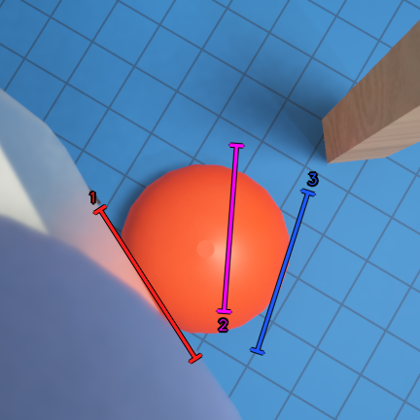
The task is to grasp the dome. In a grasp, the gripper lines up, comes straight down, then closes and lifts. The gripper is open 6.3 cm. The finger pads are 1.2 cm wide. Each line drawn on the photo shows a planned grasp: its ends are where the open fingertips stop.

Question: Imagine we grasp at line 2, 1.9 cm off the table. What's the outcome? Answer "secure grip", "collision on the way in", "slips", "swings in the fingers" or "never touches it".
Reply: collision on the way in
